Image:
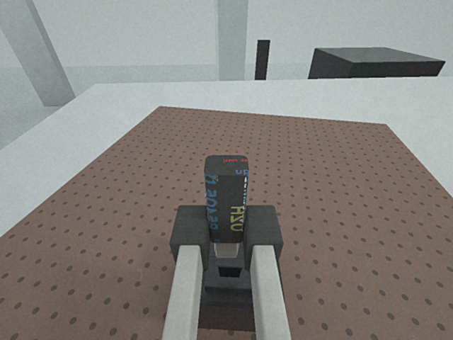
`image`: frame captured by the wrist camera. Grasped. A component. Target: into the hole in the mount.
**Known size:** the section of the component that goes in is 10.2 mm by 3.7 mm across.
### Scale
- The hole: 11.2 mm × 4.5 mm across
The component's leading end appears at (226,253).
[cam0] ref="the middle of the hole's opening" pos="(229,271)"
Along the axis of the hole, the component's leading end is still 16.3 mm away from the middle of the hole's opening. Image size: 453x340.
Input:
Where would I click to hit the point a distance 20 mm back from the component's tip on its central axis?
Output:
(226,223)
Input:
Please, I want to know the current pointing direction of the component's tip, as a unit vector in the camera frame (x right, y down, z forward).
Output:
[0.00, 0.79, 0.62]
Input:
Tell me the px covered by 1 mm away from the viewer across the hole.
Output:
2.2
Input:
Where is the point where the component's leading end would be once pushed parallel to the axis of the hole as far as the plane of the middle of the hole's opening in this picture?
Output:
(226,272)
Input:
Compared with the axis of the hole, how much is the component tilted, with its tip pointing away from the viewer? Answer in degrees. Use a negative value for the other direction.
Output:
0
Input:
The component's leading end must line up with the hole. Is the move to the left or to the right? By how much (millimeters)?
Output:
1 mm right
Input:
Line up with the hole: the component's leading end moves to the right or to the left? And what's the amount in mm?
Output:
1 mm right
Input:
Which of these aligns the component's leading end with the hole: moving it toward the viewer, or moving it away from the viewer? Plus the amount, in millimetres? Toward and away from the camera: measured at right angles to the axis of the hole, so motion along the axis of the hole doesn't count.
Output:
0 mm
